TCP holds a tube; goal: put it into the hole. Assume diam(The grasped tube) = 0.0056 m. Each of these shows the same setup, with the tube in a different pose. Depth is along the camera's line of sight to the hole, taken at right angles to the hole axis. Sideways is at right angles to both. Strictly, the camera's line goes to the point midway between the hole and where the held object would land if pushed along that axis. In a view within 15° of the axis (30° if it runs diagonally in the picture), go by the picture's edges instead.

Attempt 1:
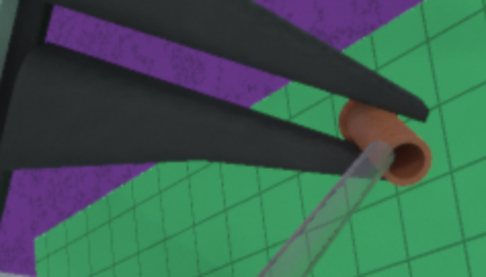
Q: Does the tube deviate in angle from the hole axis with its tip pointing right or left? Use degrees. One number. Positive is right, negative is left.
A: +26
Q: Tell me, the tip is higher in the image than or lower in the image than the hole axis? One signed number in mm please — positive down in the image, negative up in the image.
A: -1.8
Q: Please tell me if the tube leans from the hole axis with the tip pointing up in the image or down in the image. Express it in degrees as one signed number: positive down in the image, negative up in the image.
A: -2
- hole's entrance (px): (406, 161)
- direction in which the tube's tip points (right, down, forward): [0.41, -0.38, 0.83]

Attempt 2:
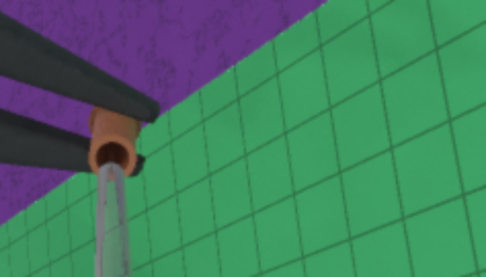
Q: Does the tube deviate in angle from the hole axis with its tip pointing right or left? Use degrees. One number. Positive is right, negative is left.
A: -2
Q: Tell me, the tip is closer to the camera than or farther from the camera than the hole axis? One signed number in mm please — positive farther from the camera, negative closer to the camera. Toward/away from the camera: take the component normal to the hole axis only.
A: 0.0
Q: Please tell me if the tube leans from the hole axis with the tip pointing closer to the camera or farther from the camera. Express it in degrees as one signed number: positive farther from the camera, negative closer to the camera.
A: +2
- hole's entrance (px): (112, 158)
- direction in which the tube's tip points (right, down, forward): [-0.07, -0.35, 0.94]

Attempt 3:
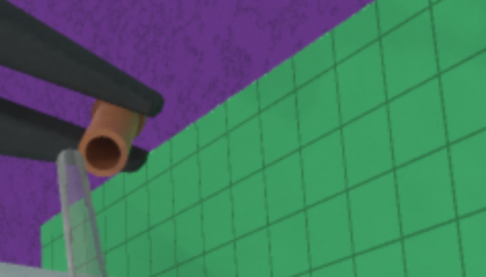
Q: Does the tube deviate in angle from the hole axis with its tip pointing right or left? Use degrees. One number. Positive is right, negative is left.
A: -10
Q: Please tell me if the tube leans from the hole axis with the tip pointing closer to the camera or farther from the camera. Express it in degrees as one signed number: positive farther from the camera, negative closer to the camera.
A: +5
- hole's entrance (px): (102, 153)
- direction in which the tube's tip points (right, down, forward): [-0.15, -0.37, 0.92]

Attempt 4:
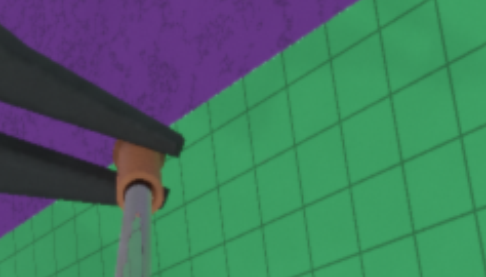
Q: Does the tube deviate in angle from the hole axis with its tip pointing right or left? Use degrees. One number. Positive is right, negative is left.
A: +1
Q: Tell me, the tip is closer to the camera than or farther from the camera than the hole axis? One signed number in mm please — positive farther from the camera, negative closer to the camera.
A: -2.9
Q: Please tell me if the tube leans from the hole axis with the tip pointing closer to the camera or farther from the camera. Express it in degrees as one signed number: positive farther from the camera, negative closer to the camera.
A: +5
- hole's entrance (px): (139, 195)
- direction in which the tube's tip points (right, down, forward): [-0.02, -0.30, 0.95]

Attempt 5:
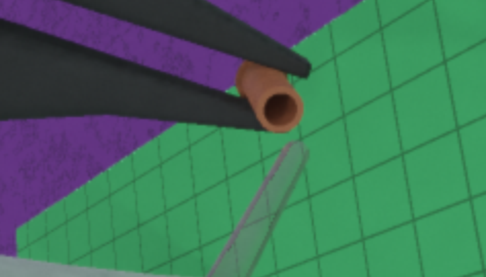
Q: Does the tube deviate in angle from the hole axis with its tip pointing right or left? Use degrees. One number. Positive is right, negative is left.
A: +16
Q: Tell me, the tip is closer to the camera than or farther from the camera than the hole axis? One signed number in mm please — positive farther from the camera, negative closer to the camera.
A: +3.2
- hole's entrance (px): (280, 109)
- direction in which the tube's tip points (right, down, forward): [0.27, -0.39, 0.88]

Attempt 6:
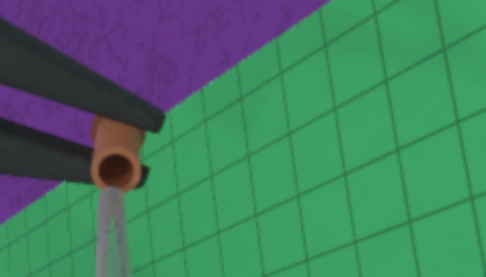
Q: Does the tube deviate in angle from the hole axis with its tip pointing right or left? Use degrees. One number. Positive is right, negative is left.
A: -1
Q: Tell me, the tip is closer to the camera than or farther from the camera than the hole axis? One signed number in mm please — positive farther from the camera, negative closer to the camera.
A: +5.0
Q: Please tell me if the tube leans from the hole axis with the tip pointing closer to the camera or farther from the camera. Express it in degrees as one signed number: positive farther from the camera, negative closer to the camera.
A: +5
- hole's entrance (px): (116, 171)
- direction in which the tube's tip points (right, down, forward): [-0.07, -0.30, 0.95]

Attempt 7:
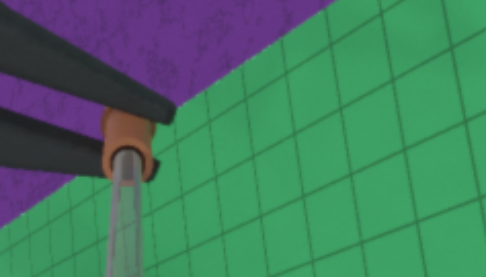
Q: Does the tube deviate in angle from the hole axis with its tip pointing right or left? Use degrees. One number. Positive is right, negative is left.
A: 0
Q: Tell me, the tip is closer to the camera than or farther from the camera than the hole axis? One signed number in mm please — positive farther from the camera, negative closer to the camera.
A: 0.0
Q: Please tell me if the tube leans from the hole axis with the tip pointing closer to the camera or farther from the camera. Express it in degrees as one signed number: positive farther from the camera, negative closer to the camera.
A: 0
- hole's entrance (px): (127, 163)
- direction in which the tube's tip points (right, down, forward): [-0.04, -0.37, 0.93]

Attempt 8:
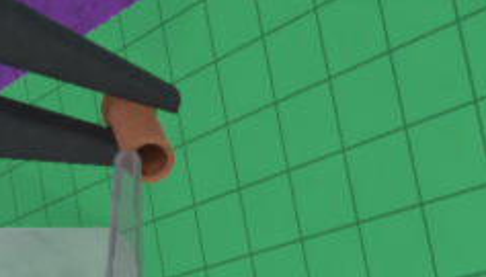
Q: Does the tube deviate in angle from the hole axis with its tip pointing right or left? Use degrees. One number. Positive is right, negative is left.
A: +5
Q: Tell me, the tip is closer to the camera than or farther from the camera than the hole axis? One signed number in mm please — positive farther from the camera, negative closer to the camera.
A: -1.9
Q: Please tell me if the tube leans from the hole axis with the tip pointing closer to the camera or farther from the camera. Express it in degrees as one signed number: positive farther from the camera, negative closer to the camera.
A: +8
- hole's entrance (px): (150, 160)
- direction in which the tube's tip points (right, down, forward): [-0.04, -0.37, 0.93]
